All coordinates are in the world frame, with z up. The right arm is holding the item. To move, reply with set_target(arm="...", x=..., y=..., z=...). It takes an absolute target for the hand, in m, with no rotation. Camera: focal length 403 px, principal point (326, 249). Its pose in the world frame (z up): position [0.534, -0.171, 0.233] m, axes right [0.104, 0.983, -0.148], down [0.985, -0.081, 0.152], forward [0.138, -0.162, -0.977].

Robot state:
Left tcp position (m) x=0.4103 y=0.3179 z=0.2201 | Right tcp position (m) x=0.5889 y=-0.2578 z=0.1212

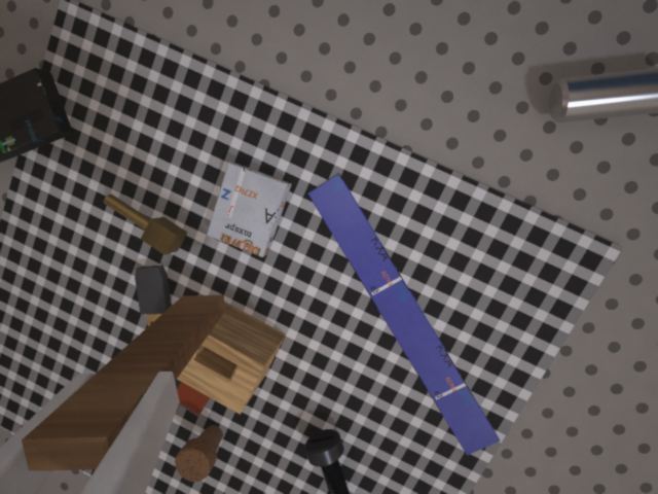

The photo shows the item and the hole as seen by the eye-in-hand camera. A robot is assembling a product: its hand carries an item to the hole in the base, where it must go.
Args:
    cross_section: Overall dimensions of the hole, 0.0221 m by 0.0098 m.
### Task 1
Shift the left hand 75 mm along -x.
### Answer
set_target(arm="left", x=0.3353, y=0.3179, z=0.2201)

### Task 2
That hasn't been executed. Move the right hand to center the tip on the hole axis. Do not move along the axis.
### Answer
set_target(arm="right", x=0.6220, y=-0.2585, z=0.1212)
